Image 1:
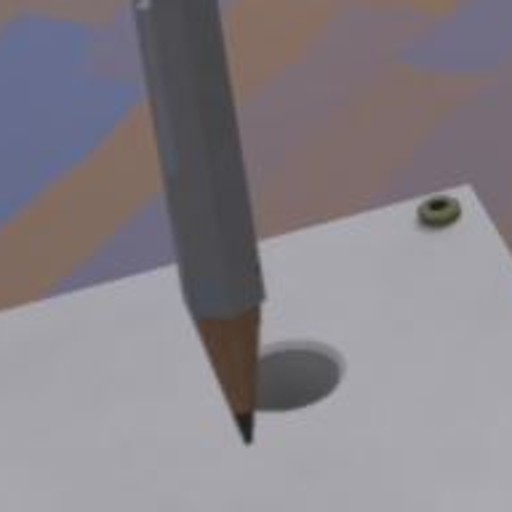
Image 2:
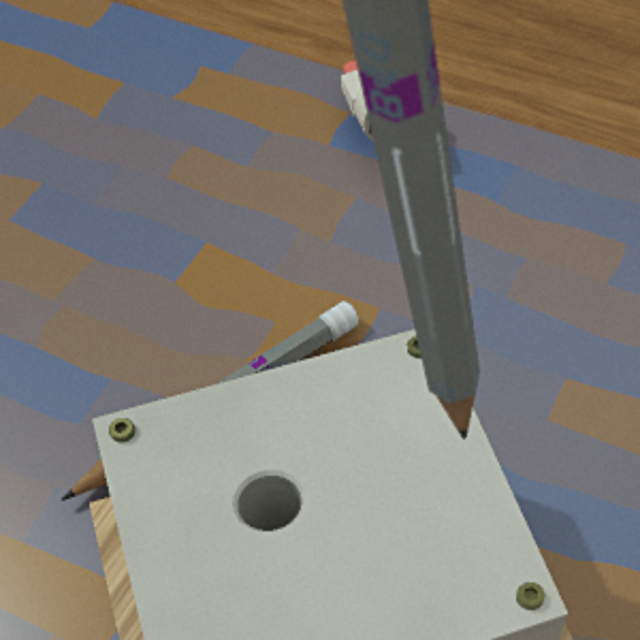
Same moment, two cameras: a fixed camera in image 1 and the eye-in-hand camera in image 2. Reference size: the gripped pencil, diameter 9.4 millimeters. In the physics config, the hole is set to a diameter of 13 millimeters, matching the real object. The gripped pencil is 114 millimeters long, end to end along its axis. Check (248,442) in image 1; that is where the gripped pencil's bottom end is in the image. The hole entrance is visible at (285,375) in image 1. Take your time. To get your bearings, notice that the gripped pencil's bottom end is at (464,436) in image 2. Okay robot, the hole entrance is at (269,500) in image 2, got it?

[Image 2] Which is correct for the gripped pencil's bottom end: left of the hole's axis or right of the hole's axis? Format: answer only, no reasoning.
Right
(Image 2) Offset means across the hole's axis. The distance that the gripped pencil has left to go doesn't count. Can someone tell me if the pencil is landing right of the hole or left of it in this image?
It's landing right of it.
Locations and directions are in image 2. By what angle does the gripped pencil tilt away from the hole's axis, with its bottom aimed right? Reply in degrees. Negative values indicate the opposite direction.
8
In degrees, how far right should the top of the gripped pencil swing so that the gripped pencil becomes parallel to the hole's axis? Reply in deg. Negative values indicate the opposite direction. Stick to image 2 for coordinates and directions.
8
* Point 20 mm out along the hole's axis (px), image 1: (257,233)
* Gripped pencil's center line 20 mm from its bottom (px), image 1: (219,272)
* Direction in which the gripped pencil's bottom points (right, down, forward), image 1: [0.14, 0.94, 0.30]
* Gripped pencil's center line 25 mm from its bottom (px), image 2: (448,351)
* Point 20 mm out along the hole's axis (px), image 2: (254,445)
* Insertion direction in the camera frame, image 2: [0.01, 0.46, 0.89]
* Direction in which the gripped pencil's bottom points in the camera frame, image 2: [0.15, 0.45, 0.88]
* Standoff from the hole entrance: 18.6 mm
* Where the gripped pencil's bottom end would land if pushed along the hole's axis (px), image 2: (460,488)
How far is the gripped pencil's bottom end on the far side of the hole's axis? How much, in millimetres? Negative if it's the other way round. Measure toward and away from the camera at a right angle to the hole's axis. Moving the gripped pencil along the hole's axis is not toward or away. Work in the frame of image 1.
-38.4
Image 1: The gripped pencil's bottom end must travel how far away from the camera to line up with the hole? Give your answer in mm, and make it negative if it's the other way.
38.4
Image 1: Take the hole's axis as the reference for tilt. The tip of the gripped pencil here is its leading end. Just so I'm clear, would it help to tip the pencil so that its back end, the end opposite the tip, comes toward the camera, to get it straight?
Yes
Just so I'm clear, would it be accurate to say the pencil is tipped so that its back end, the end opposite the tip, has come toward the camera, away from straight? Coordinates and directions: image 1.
No
